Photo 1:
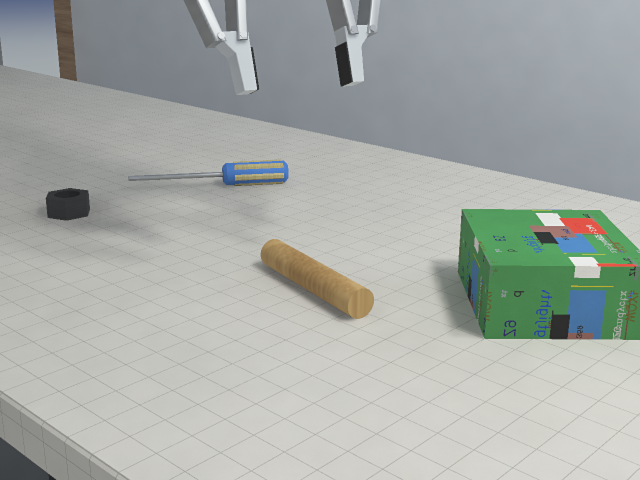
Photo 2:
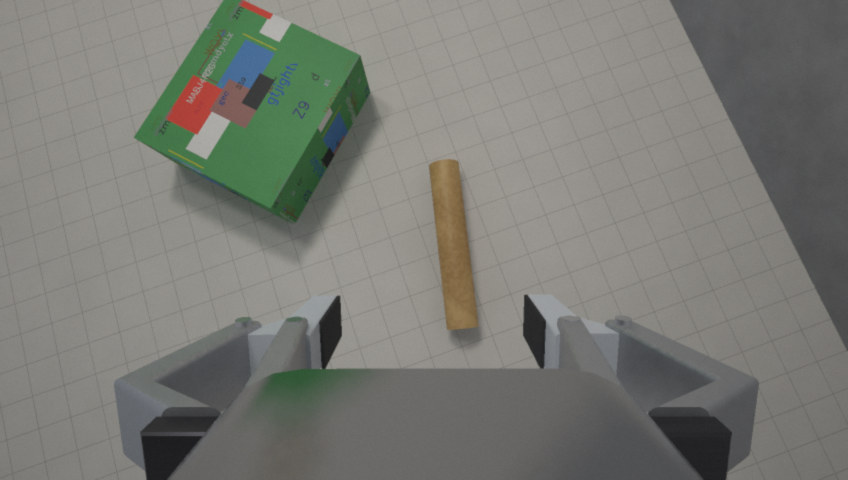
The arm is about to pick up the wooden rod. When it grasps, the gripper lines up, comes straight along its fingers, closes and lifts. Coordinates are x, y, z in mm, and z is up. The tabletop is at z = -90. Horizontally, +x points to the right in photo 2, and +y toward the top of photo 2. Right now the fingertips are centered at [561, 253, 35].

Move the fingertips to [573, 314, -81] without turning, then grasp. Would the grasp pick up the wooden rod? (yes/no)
yes

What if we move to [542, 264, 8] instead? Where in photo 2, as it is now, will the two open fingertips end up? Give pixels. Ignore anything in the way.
[309, 290] and [463, 289]

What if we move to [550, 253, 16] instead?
[322, 316] and [486, 315]

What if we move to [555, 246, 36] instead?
[322, 333] and [506, 332]

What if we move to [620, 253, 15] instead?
[492, 316] and [656, 315]
